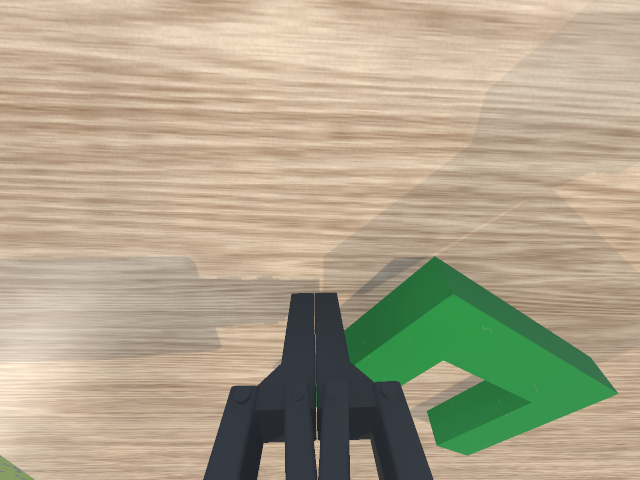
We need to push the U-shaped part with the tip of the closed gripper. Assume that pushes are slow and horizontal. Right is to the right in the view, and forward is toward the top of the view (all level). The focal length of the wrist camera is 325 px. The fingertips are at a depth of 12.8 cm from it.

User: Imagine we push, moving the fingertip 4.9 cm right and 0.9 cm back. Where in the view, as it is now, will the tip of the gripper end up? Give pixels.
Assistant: (433, 323)

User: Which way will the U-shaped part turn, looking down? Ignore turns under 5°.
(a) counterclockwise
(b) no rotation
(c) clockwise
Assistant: c
